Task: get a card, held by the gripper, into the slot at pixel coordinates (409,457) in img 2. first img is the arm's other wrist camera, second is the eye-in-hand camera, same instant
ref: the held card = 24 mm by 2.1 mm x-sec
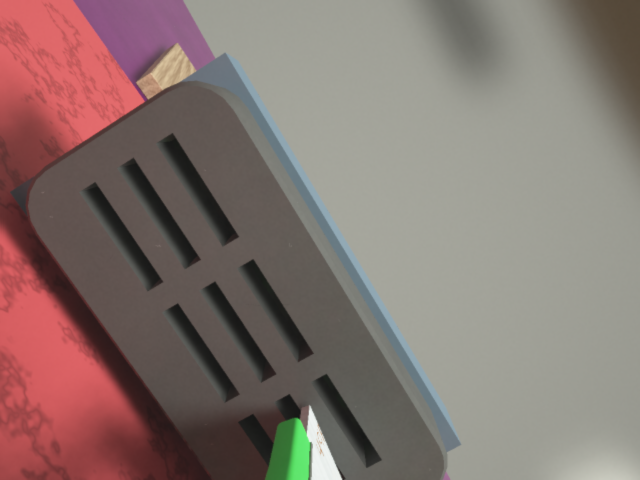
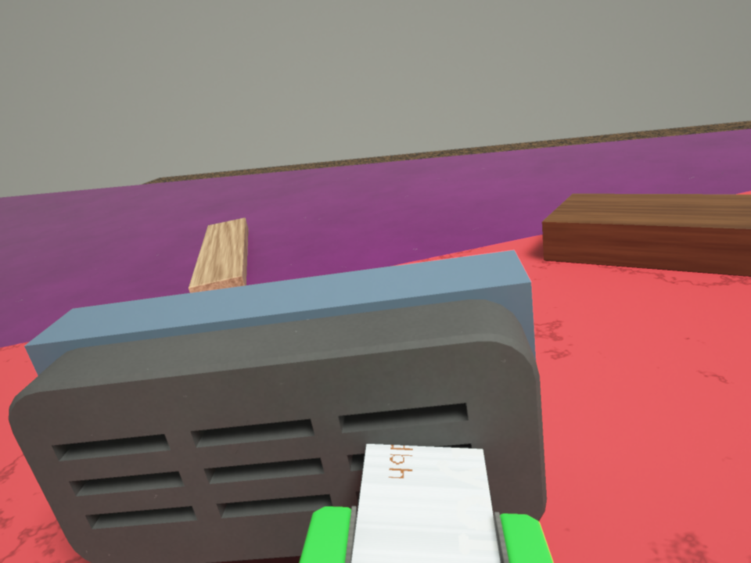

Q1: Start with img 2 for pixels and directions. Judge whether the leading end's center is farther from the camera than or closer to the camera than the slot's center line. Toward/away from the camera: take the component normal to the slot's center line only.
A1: closer

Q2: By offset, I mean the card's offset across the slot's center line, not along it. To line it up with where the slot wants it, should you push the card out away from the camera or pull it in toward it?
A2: Push out

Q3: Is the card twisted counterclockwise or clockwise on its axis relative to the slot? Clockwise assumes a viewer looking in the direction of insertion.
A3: clockwise

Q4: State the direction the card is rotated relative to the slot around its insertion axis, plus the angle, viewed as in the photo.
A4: clockwise, 9°
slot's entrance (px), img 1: (310, 441)
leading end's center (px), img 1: (324, 449)
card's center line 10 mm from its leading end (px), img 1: (323, 473)
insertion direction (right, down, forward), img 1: [0.02, -0.23, 0.97]
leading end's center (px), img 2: (424, 449)
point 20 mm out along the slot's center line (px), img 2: (410, 534)
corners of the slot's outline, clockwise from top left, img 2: (346, 455), (471, 443), (473, 459), (350, 471)
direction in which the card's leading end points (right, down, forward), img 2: [0.07, -0.41, 0.91]
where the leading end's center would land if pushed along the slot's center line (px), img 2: (424, 448)
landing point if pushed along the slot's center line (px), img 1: (324, 448)

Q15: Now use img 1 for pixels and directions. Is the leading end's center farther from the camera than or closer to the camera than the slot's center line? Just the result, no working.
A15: farther
